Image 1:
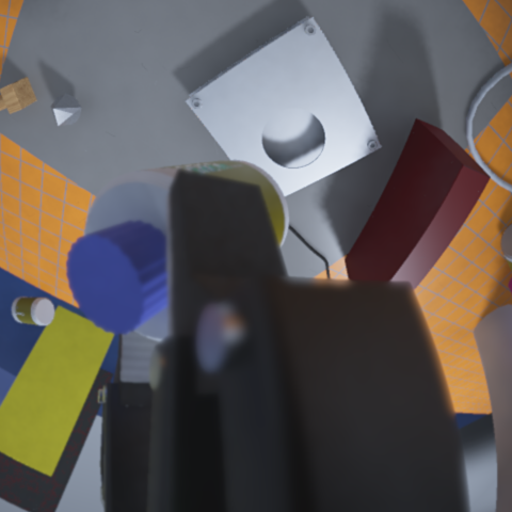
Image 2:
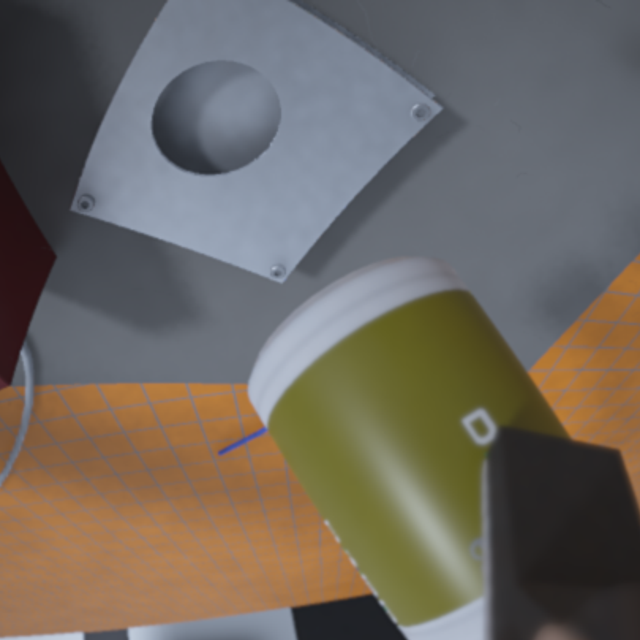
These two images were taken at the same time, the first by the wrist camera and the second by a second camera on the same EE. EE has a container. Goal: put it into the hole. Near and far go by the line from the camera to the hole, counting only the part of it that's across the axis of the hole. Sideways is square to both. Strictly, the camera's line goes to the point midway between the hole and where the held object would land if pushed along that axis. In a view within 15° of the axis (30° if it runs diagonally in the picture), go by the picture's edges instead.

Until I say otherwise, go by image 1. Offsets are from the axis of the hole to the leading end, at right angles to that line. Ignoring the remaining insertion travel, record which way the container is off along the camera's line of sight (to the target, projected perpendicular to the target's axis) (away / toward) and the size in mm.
Toward, 15 mm
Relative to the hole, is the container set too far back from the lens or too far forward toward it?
Too far forward toward the lens, 15 mm.
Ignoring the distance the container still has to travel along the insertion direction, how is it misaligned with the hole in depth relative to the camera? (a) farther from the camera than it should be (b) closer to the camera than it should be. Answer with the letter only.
b
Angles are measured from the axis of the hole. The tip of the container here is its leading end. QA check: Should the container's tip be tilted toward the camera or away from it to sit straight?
The tip should be tilted 26° toward the camera.
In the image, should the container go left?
No
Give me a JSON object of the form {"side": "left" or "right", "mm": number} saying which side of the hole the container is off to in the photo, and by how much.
{"side": "left", "mm": 28}
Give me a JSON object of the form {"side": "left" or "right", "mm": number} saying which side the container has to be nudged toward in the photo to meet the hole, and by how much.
{"side": "right", "mm": 28}
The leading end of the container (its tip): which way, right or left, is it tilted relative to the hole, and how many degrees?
Right, 14°
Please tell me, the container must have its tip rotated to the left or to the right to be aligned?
To the left.
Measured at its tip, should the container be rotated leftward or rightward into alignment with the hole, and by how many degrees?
Leftward, 14°
